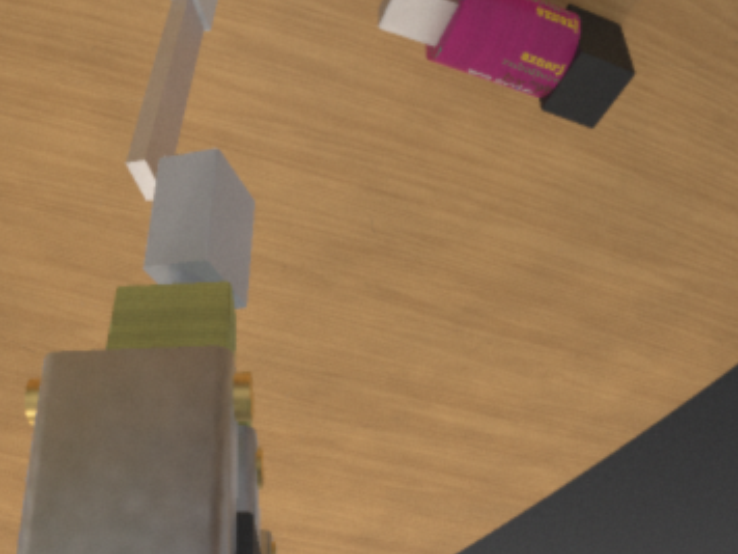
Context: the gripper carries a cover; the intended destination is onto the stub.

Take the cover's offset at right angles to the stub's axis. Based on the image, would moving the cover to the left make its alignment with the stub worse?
No
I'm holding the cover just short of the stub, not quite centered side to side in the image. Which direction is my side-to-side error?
Rightward.
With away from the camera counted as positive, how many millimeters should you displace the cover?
4.8 mm
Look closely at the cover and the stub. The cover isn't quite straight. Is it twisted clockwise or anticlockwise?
anticlockwise
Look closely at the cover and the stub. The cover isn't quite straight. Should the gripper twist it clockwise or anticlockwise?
clockwise
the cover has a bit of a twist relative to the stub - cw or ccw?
ccw
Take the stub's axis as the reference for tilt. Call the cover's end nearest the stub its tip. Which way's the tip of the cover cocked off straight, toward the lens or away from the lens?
Toward
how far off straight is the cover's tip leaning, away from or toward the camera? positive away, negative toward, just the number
-9°
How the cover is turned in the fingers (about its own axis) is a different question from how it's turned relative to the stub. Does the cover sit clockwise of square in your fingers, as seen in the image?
No
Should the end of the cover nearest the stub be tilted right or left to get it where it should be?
right
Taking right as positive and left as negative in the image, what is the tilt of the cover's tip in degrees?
-4°
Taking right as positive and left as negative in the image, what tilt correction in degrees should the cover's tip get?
4°
